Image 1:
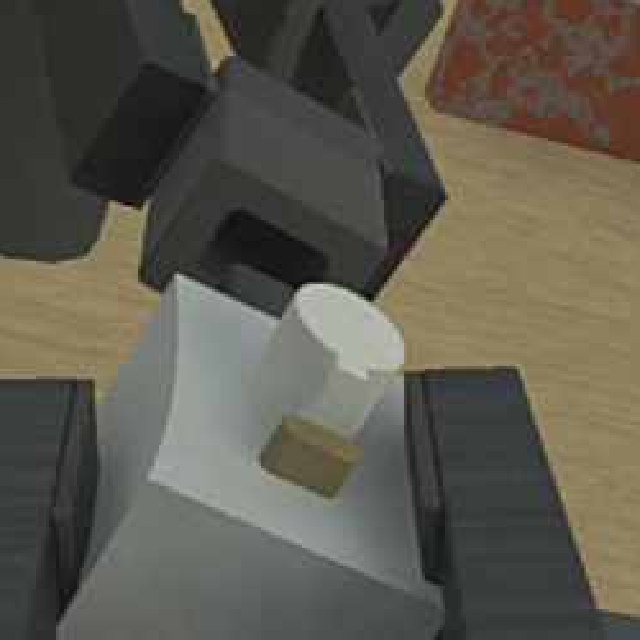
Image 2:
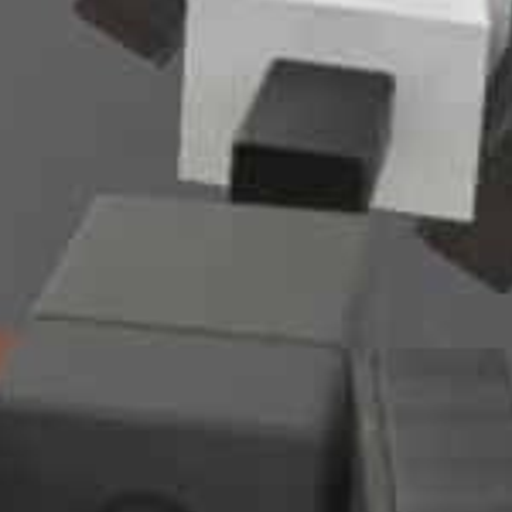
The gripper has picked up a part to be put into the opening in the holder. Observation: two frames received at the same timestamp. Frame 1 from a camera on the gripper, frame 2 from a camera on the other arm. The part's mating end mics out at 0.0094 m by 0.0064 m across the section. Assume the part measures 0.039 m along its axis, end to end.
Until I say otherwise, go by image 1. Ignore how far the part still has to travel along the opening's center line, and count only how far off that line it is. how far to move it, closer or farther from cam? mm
farther, 3 mm

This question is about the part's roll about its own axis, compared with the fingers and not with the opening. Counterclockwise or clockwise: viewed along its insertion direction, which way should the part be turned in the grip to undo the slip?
It should be turned counterclockwise in the grip.

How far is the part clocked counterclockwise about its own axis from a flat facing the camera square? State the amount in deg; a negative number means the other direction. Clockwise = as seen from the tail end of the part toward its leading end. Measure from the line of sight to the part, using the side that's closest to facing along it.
-25.0

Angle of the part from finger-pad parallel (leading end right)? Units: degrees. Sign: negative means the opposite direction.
1.5

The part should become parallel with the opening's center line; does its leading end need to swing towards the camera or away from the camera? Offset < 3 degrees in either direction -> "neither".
neither

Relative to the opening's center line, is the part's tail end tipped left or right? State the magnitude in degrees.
0.7 degrees left
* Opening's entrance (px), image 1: (261, 265)
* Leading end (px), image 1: (262, 308)
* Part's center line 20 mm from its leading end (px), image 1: (255, 453)
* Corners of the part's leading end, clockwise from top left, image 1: (232, 260), (324, 303), (292, 355), (200, 313)
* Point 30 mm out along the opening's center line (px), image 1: (256, 460)
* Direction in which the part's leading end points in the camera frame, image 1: [0.01, -0.36, 0.93]
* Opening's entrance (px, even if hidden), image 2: (241, 312)
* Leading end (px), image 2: (295, 189)
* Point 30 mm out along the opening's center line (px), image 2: (322, 107)
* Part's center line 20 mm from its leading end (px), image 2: (343, 72)
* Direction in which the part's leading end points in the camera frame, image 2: [-0.21, 0.29, -0.93]
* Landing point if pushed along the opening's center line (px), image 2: (259, 279)
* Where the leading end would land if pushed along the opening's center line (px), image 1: (264, 239)
